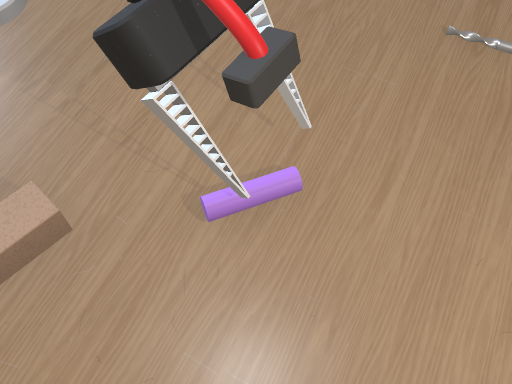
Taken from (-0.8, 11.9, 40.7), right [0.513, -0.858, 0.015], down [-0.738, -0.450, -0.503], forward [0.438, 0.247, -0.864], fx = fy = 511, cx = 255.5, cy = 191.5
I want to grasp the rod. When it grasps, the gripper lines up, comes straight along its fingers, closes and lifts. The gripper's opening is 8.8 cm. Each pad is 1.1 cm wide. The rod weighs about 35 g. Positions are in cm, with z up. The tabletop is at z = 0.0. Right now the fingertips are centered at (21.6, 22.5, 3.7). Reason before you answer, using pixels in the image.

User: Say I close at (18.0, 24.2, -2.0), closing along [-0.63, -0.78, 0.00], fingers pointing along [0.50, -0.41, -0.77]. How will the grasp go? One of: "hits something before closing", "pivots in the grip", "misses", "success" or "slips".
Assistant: Open fingertips: (225, 176) and (255, 254)
Their height above the table: -2.0 cm
Way in: a finger hits the table at (230, 254).
Answer: hits something before closing
